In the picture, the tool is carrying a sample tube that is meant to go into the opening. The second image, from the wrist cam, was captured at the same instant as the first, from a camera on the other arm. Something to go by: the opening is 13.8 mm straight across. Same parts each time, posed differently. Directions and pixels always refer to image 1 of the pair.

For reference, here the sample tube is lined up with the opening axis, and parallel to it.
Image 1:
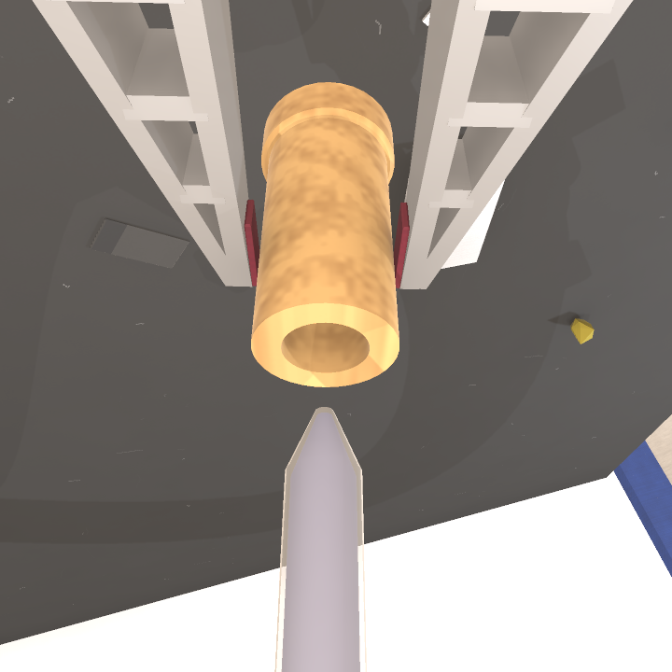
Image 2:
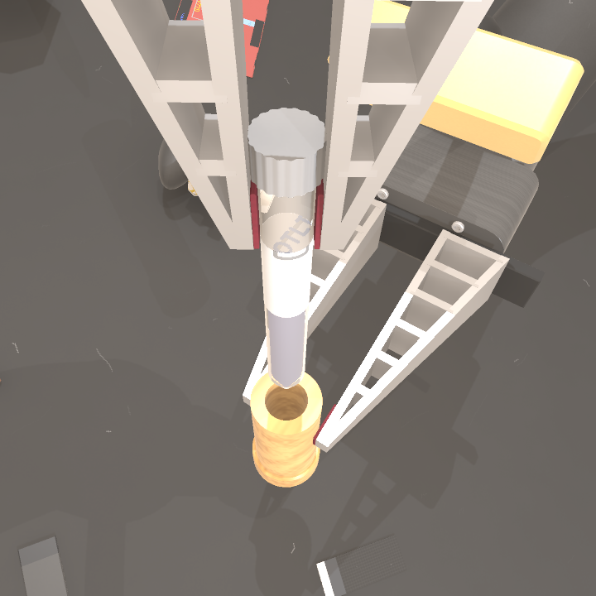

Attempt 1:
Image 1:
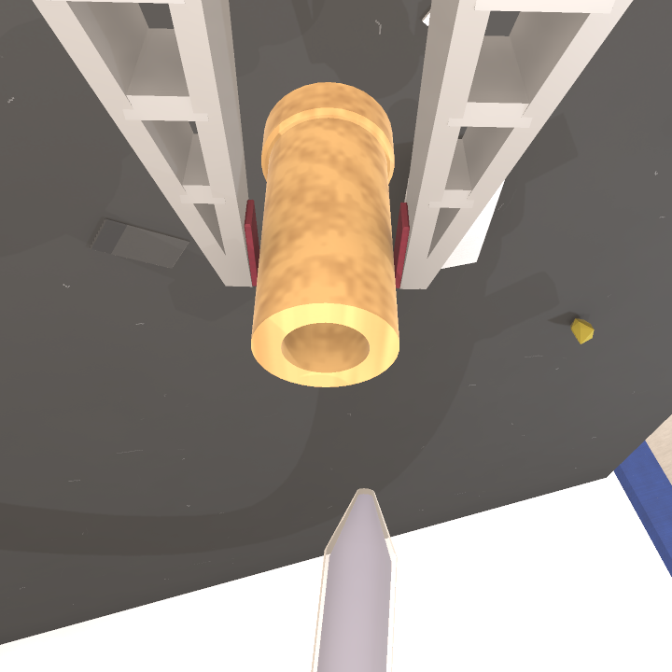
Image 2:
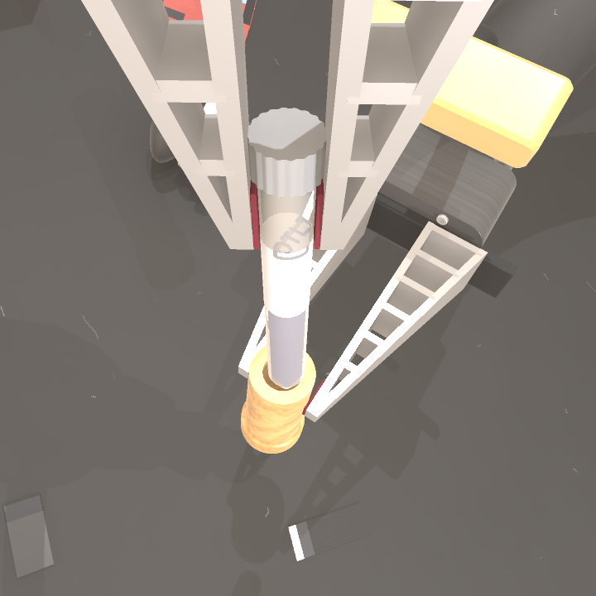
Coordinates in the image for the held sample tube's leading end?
(365, 491)
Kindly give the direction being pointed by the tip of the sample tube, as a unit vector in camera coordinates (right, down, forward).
[0.10, -0.82, 0.57]

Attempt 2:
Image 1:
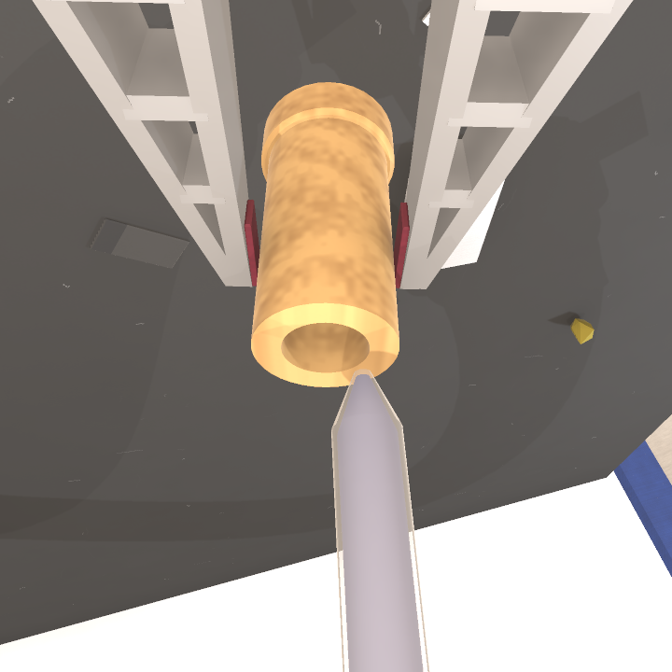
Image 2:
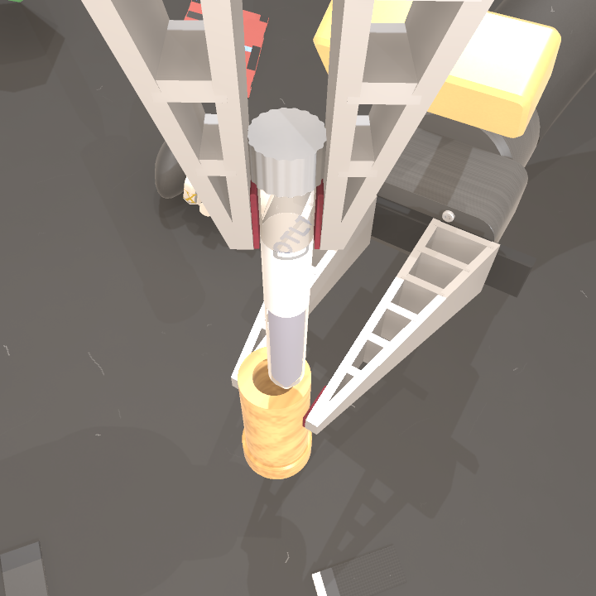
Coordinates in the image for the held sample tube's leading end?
(362, 373)
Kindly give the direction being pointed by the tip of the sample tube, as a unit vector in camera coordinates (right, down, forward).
[-0.05, -0.85, 0.52]

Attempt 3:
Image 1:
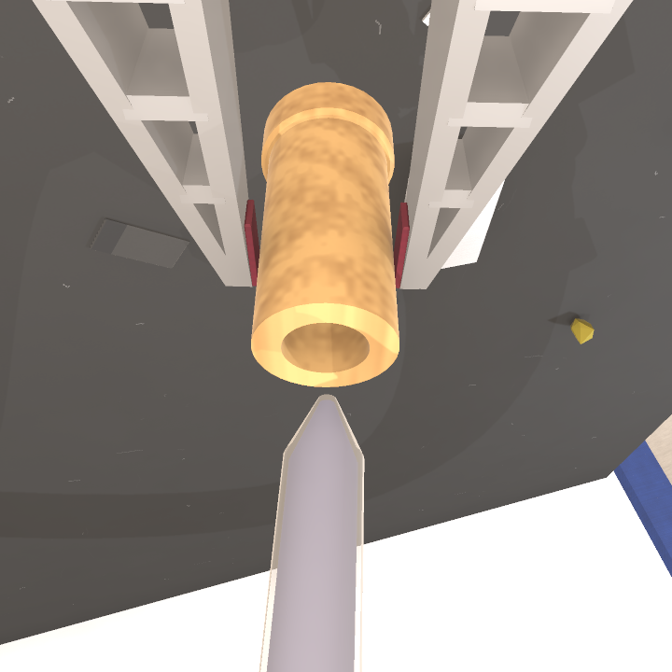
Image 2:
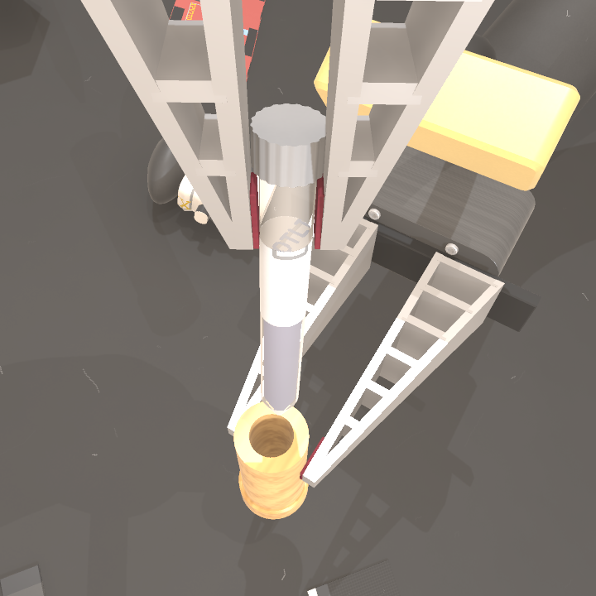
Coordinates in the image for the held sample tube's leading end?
(327, 399)
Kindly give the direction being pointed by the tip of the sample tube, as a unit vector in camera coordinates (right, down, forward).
[0.04, -0.74, 0.67]
